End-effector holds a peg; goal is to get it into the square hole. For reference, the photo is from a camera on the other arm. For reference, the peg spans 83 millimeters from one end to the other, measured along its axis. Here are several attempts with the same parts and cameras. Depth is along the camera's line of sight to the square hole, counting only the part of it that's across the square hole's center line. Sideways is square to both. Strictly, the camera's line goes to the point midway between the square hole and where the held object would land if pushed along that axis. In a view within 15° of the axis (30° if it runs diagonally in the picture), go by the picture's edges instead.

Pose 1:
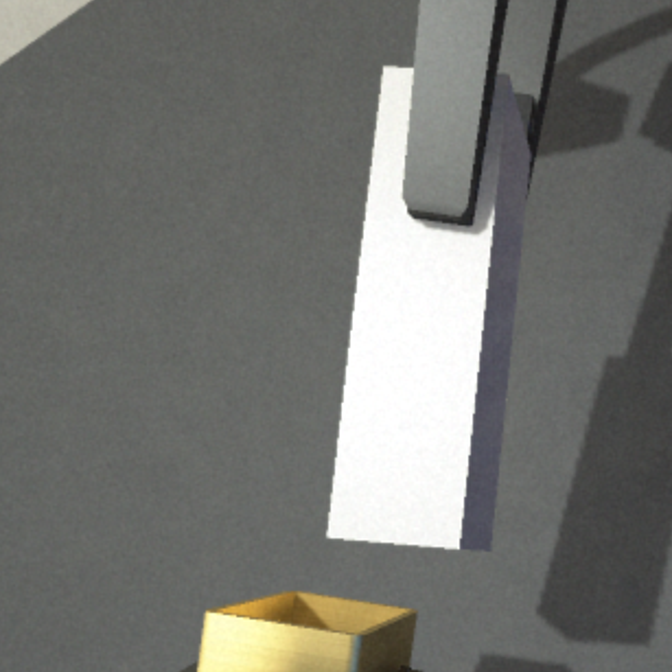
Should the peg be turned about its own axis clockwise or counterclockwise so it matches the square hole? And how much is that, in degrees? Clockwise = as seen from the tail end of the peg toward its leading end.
0 deg
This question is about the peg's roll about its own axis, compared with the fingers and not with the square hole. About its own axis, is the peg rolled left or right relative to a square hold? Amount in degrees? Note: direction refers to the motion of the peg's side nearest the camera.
0 deg
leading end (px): x=416, y=545
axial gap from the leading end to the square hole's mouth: 13.0 mm

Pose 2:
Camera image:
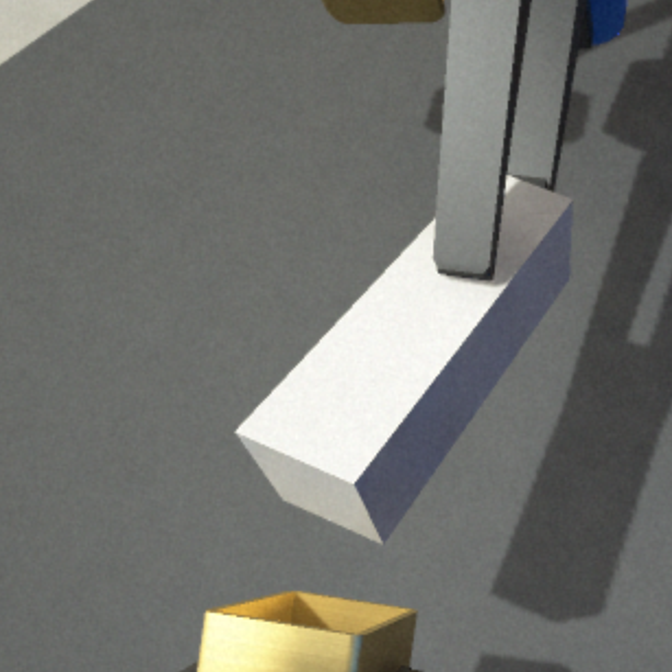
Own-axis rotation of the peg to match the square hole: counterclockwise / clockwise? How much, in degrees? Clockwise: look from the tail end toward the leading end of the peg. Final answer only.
0 deg
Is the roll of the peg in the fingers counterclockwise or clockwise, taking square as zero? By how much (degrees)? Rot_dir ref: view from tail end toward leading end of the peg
clockwise, 5 deg
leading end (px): x=314, y=492
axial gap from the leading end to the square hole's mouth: 19.9 mm

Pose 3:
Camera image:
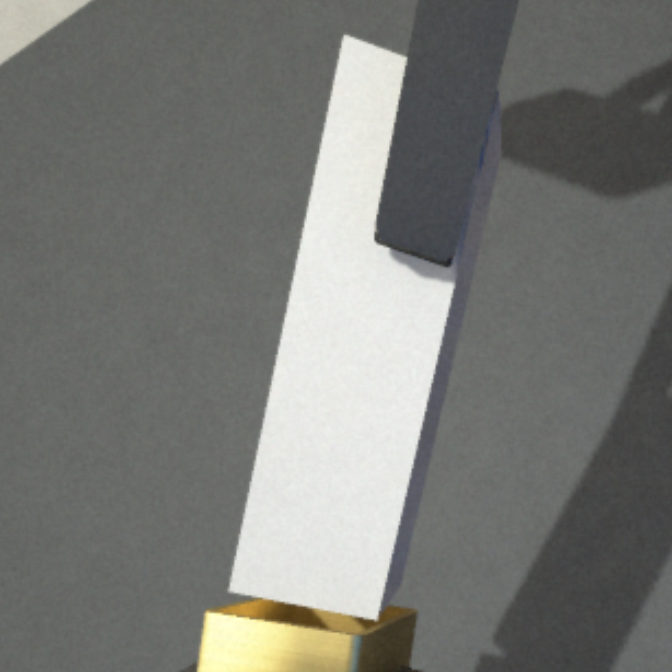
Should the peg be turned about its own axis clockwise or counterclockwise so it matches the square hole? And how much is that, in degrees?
clockwise, 13 deg
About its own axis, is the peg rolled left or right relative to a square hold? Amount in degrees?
left, 10 deg
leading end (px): x=324, y=588
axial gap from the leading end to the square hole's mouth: 3.8 mm

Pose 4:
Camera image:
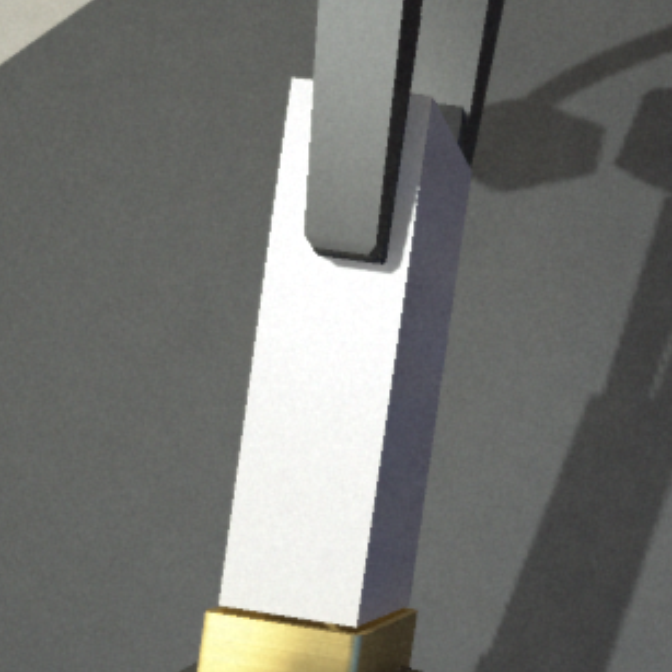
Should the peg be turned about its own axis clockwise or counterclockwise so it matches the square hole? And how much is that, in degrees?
0 deg
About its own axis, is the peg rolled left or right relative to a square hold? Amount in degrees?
0 deg
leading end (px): x=323, y=605
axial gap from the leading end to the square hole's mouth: 0.9 mm

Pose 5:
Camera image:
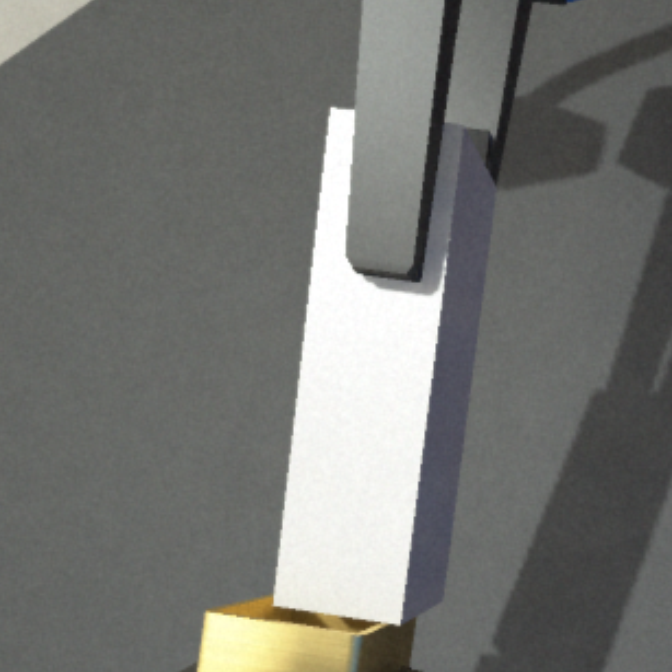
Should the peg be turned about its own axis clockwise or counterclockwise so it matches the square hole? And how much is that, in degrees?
0 deg
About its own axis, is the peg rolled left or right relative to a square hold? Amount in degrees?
0 deg
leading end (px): x=365, y=603
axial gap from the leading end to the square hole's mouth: 0.6 mm

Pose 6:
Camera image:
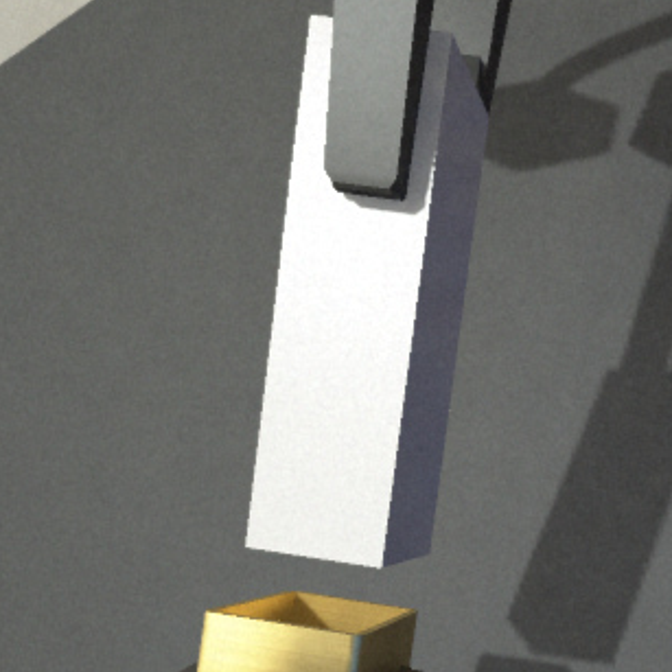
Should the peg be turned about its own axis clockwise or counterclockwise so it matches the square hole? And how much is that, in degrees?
0 deg
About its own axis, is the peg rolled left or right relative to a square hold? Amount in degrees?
0 deg
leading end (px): x=346, y=550
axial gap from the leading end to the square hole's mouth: 10.6 mm

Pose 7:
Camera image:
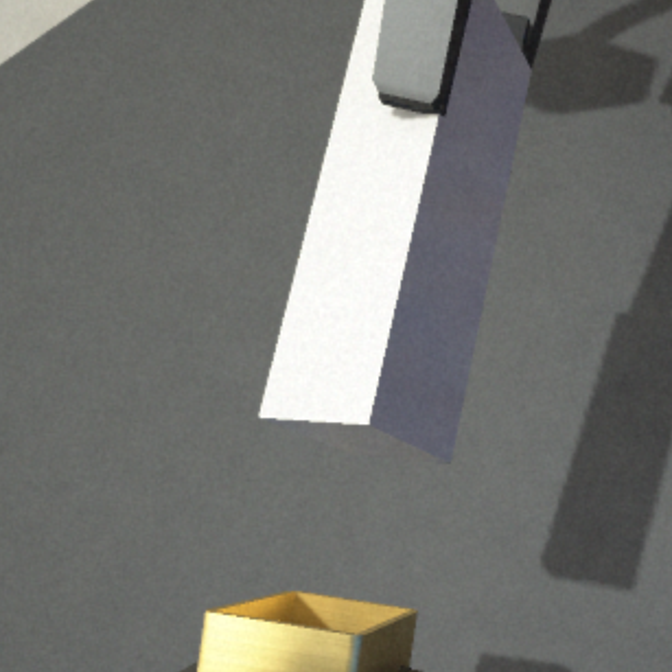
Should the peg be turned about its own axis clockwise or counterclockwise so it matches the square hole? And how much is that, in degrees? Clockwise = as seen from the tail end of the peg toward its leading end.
counterclockwise, 18 deg
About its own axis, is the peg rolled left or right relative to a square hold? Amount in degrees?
left, 18 deg
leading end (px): x=360, y=441
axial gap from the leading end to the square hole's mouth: 29.8 mm

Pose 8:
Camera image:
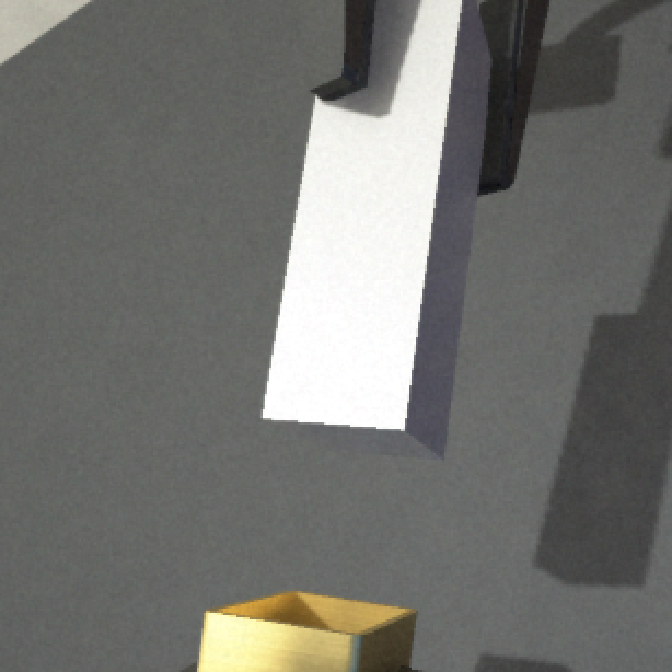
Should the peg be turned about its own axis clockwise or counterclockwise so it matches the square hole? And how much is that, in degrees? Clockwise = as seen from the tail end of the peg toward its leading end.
clockwise, 1 deg
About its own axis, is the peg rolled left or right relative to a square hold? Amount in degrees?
right, 32 deg
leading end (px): x=362, y=441
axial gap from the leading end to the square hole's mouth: 30.0 mm
